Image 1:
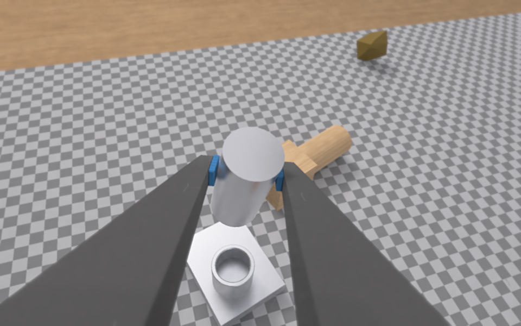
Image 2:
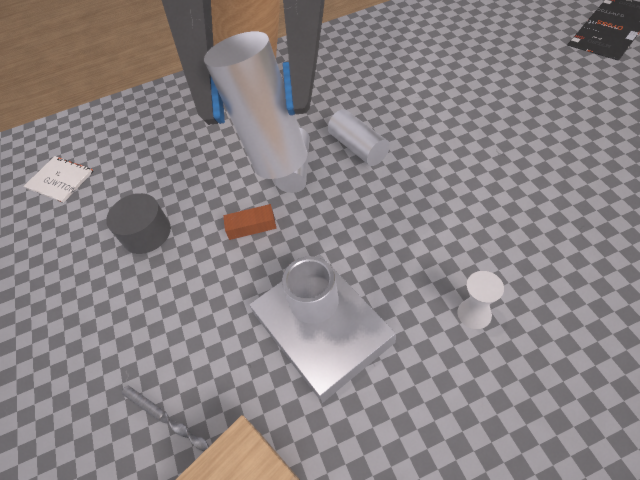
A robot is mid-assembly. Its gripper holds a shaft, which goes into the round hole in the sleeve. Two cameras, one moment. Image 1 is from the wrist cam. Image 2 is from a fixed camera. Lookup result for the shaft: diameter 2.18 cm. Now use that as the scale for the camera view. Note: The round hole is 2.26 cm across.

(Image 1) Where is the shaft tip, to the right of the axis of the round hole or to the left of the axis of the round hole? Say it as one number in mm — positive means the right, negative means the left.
-0.4

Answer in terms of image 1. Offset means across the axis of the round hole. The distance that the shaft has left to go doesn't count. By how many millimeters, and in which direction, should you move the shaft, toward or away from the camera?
5.2 mm away from the camera

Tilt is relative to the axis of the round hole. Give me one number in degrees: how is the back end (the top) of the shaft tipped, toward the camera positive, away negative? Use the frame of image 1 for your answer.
+8°

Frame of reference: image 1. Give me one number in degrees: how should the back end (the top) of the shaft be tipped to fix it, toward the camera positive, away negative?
-8°
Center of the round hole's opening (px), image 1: (233, 264)
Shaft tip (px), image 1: (234, 204)
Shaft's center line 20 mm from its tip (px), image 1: (241, 185)
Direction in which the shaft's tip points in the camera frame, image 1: [-0.21, 0.49, 0.85]
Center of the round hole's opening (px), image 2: (308, 278)
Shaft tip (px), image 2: (280, 160)
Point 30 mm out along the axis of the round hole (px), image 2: (300, 247)
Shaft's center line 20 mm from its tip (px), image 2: (263, 116)
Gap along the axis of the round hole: 84.0 mm
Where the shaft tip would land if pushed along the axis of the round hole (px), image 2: (308, 270)
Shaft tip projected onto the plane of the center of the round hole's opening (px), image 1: (232, 272)

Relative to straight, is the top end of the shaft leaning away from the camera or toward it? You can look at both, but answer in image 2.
It leans 9 degrees away from the camera.

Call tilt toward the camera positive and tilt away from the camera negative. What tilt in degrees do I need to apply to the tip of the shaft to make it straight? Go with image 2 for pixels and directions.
-9°
